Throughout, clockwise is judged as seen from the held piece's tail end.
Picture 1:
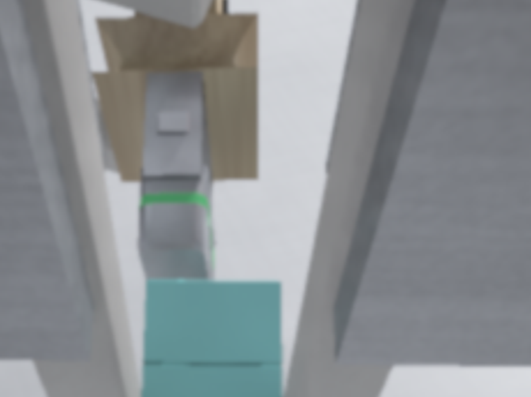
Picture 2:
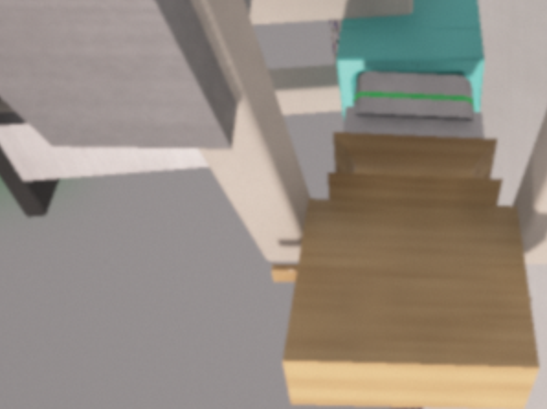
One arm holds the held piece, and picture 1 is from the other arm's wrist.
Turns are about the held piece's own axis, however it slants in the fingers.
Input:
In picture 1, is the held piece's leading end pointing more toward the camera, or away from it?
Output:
Toward
